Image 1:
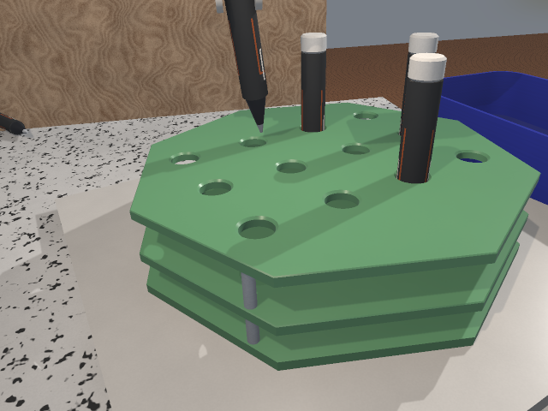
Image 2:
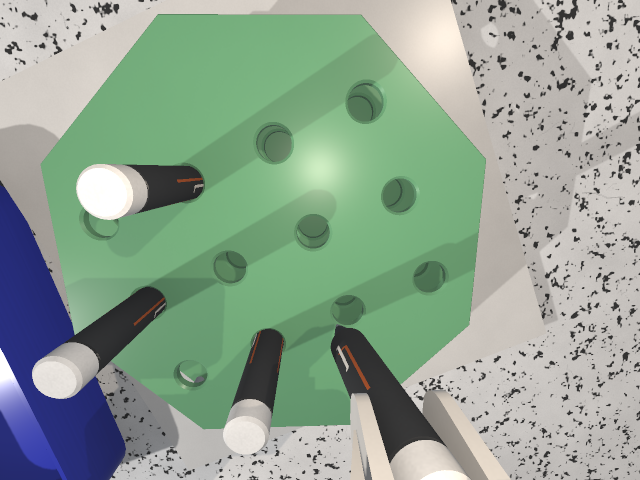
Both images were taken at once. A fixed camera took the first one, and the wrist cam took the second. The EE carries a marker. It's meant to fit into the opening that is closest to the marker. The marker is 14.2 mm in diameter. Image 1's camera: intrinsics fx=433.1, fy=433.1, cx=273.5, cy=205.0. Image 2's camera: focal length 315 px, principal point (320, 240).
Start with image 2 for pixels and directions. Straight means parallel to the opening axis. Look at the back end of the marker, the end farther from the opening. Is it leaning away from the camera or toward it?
Toward it
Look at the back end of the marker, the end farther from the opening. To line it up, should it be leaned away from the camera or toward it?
Away
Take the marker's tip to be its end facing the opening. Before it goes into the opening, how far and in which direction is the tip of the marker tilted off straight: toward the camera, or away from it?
7.2° away from the camera
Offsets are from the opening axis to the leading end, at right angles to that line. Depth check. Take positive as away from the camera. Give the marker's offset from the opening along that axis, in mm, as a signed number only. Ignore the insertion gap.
+3.9
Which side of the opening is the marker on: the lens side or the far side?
the far side
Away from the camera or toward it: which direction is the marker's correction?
Toward the camera.
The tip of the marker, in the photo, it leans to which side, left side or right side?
left
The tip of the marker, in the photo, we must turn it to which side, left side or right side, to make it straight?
right
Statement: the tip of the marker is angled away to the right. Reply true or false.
false
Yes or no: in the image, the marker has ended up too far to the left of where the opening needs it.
Yes
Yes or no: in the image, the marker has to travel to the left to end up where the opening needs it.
No
